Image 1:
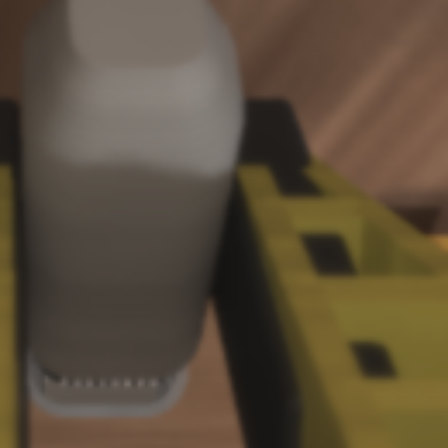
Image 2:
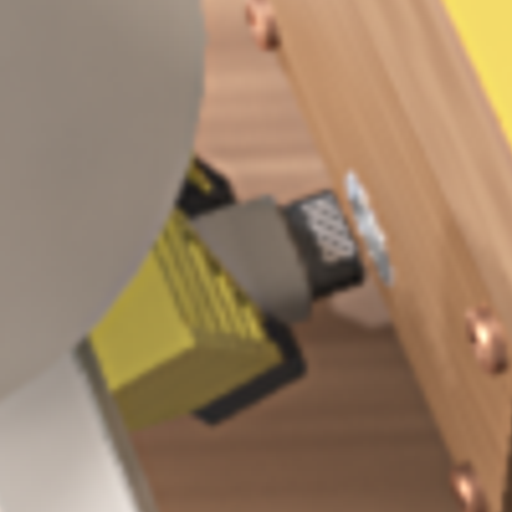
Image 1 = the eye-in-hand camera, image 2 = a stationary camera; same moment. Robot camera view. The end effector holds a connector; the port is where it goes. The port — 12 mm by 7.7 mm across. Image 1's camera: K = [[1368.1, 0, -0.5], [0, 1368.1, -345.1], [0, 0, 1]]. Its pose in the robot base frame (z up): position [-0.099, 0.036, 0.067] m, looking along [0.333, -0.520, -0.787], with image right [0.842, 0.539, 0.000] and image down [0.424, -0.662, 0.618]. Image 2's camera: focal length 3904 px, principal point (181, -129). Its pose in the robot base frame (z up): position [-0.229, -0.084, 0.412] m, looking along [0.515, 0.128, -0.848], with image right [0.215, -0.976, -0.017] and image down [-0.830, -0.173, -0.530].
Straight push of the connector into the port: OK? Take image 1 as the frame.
Yes. It's lined up and straight, so push it straight in.
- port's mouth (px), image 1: (102, 356)
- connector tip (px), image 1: (105, 340)
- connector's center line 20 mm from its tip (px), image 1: (118, 206)
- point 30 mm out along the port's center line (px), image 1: (122, 148)
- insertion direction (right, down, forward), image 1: [0.00, 0.79, 0.62]
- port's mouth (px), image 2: (369, 230)
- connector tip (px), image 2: (347, 236)
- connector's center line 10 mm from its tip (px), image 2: (265, 264)
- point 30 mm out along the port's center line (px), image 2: (120, 315)
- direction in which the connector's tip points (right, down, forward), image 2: [0.94, -0.30, 0.17]
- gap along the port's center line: 2.6 mm
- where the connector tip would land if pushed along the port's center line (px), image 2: (369, 229)
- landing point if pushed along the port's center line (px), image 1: (103, 356)

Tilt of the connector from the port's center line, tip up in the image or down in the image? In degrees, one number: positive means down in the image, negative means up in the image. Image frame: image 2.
0

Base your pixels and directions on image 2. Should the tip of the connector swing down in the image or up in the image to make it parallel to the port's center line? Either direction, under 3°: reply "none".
none
